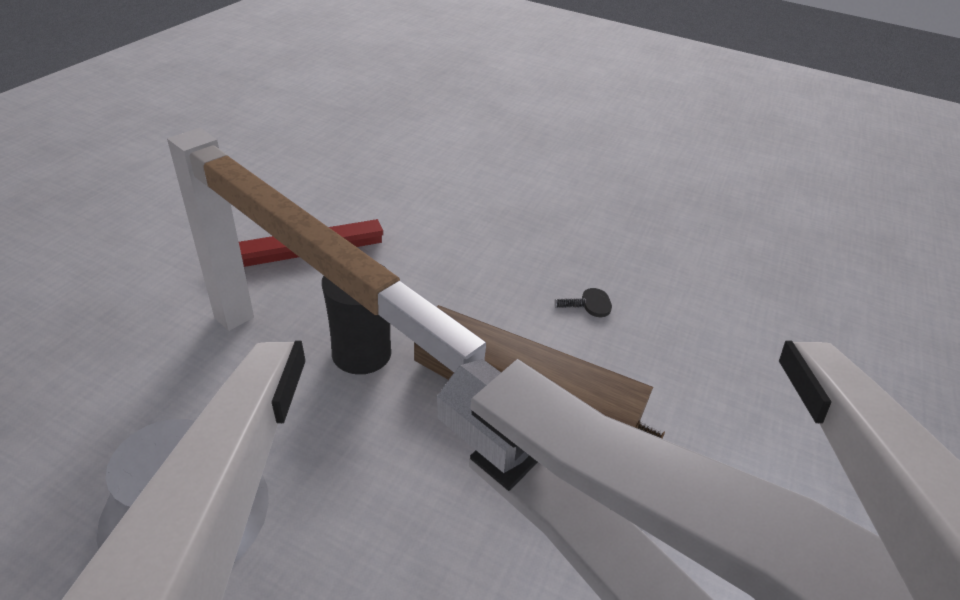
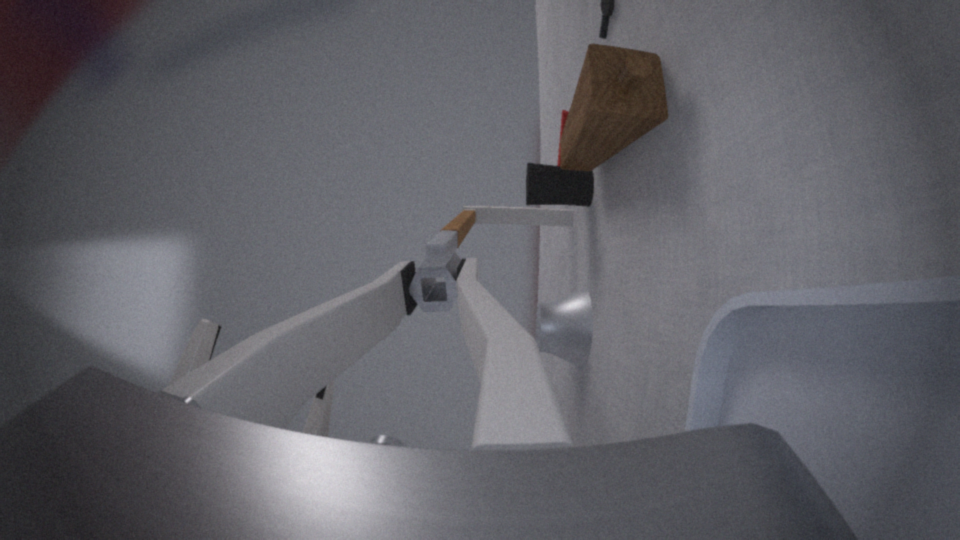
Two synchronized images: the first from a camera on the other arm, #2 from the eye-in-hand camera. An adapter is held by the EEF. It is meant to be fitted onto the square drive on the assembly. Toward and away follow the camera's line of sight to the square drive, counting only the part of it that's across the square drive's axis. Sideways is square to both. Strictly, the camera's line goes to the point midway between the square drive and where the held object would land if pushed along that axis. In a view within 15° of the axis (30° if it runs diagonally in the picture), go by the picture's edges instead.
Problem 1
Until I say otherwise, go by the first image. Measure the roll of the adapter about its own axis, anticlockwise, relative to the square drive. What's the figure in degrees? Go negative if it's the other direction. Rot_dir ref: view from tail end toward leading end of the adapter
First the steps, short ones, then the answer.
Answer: Across its leading end, its midline runs from [436, 407] to [481, 369]
Matched to the square drive, that would run from [436, 405] to [481, 371]
So it's rolled about 5° anticlockwise
Answer: 5

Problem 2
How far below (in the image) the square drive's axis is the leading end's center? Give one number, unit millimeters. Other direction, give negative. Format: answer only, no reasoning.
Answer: 8.9
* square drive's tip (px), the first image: [475, 361]
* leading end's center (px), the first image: [459, 388]
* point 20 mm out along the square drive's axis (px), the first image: [527, 400]
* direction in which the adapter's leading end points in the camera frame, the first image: [-0.73, -0.50, 0.46]
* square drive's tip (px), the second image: [435, 254]
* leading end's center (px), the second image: [445, 271]
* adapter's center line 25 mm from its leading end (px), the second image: [434, 289]
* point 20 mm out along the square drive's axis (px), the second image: [425, 266]
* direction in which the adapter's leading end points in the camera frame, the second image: [0.08, -0.28, 0.96]
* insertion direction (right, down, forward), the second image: [0.08, -0.28, 0.96]
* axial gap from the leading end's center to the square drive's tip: 1.2 mm
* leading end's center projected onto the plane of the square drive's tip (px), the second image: [445, 270]
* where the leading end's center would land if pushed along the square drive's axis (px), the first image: [456, 385]
